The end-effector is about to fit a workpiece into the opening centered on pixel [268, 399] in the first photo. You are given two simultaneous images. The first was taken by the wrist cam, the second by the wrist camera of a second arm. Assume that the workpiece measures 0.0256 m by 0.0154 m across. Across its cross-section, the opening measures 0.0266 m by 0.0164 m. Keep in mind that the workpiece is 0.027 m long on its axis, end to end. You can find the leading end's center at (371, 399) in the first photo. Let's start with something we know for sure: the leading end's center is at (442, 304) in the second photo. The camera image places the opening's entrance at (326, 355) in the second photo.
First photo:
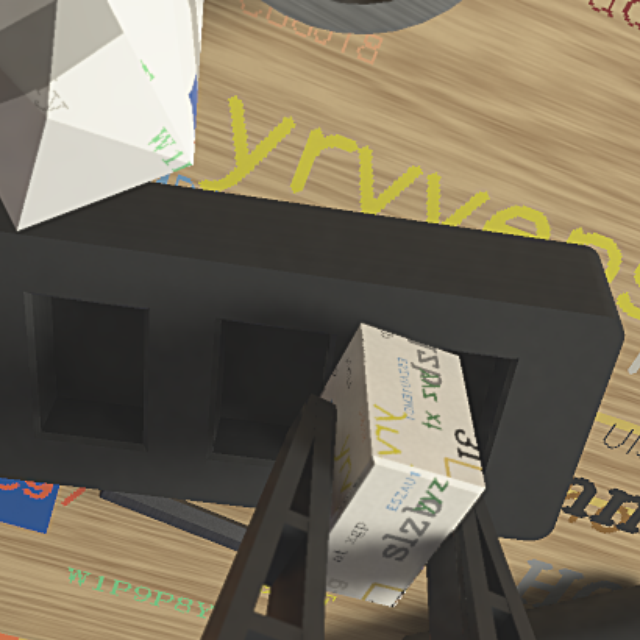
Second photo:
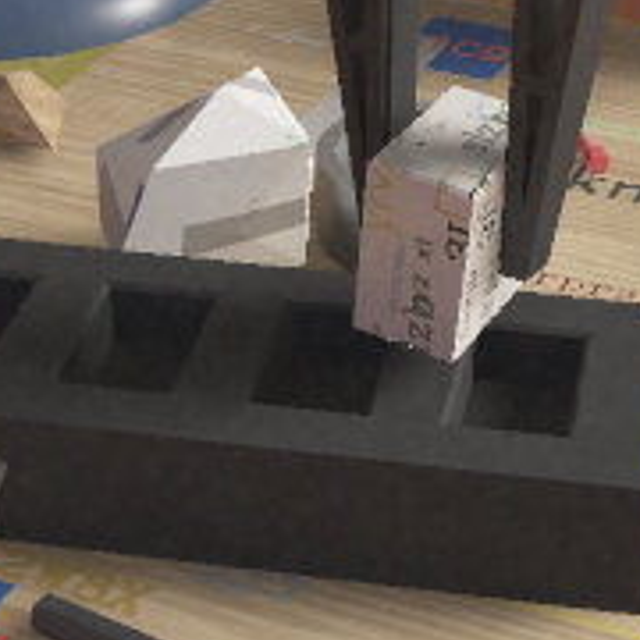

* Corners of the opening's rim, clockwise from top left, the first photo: (220, 322), (330, 337), (310, 468), (211, 456)
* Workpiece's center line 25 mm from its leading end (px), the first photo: (383, 529)
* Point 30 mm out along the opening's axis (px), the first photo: (244, 541)
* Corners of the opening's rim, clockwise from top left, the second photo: (290, 302), (399, 313), (365, 412), (248, 399)
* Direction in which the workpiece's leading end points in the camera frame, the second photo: [-0.11, 0.74, 0.66]
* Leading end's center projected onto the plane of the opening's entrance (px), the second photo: (441, 340)
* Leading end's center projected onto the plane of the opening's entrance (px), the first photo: (372, 376)
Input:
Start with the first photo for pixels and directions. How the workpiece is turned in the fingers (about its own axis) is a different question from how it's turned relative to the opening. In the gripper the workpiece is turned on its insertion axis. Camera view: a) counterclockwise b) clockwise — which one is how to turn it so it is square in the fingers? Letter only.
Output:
b
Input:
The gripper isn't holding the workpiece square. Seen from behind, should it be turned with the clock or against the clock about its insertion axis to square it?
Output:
It should be turned with the clock.
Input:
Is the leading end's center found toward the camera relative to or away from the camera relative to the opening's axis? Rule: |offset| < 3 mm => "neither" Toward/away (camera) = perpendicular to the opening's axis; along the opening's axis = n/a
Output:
Toward
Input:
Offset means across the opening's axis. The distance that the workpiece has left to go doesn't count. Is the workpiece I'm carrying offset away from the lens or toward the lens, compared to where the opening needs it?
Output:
It's offset toward the lens.
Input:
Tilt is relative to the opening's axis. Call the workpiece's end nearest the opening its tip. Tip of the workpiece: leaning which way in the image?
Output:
Left
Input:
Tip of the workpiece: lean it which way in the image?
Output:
Right
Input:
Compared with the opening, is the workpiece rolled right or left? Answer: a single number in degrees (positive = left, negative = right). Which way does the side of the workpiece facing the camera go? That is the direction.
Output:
-17
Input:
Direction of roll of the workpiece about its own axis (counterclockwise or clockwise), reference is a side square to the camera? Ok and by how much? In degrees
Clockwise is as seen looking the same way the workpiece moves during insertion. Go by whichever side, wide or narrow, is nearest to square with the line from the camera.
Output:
Clockwise, 29°
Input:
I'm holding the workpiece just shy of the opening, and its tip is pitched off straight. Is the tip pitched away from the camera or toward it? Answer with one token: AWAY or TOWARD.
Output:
TOWARD
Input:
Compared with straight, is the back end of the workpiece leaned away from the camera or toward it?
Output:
Away from the camera
